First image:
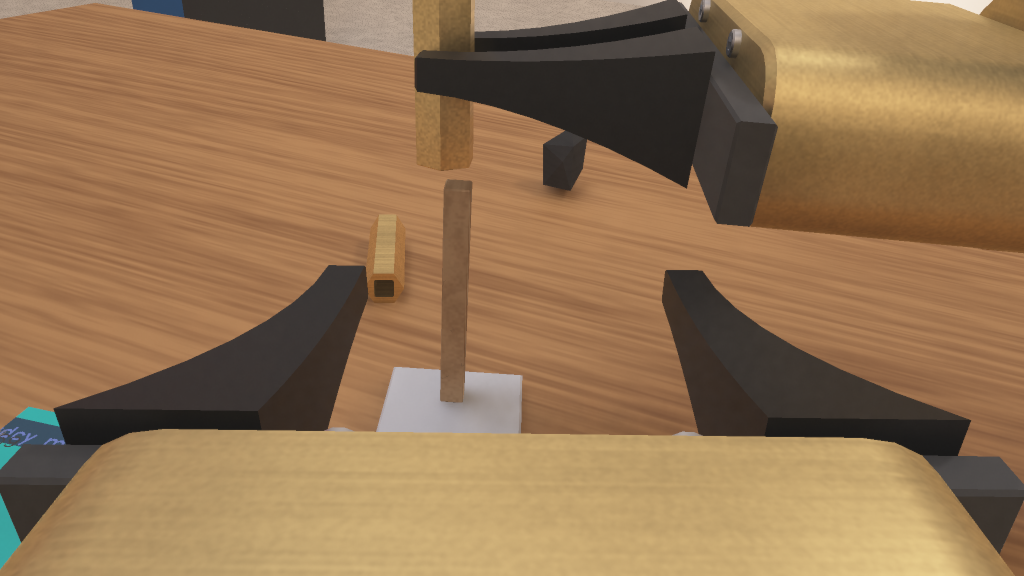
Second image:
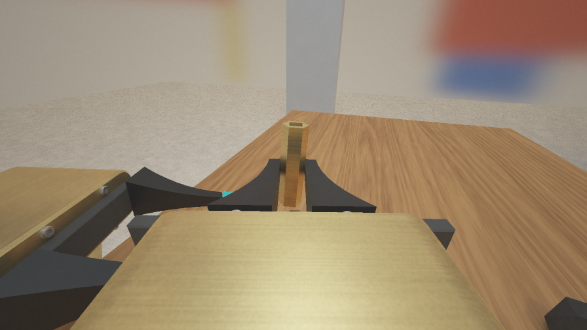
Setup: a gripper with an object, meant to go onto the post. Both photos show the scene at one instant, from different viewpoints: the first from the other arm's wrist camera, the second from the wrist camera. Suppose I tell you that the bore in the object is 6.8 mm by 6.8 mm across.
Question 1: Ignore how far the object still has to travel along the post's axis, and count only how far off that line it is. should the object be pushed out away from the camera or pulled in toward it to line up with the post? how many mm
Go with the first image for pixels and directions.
pushed out away from the camera, 3 mm
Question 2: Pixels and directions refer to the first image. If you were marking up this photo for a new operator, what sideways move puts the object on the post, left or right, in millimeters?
Right, 3 mm
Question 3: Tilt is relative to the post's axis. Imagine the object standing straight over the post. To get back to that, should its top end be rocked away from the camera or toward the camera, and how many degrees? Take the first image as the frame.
Toward the camera, 4 degrees.
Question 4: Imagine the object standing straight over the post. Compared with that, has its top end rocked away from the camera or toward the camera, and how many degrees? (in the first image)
Away from the camera, 4 degrees.
